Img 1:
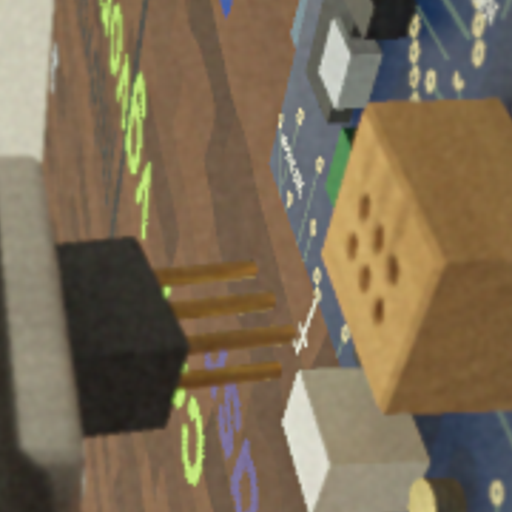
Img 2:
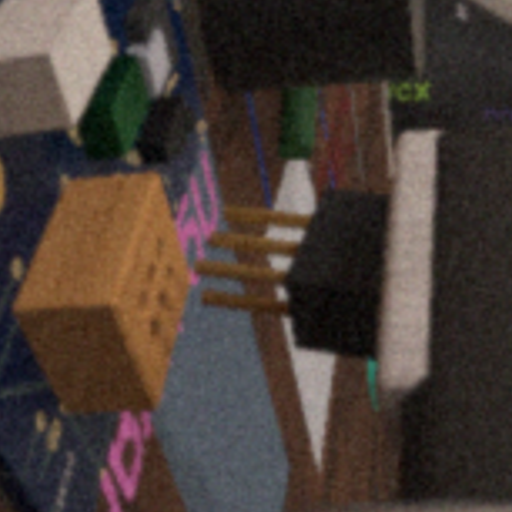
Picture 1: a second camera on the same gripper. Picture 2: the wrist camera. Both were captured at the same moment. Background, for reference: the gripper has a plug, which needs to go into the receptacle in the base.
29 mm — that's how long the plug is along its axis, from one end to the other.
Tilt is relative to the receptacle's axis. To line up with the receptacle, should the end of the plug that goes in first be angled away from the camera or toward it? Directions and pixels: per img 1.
toward
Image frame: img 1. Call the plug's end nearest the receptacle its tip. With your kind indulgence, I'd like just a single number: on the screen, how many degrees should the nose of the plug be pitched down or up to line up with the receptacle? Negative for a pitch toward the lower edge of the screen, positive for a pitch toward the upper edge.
-4°
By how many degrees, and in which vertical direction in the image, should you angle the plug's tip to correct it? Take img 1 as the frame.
4° down
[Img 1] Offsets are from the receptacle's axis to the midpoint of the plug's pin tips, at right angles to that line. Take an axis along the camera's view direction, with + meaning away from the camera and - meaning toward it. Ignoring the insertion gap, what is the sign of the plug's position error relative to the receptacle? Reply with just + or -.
+
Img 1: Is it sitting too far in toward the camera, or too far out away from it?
Too far out away from it
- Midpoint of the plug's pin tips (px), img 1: (264, 318)
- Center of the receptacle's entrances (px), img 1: (370, 257)
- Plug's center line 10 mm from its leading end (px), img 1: (133, 333)
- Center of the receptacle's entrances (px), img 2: (158, 289)
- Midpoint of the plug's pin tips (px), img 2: (214, 254)
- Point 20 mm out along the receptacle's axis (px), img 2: (373, 278)
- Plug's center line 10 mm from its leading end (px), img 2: (324, 268)
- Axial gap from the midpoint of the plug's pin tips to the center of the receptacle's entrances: 6.7 mm
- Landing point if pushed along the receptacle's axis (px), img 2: (142, 258)
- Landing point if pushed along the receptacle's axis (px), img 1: (357, 316)
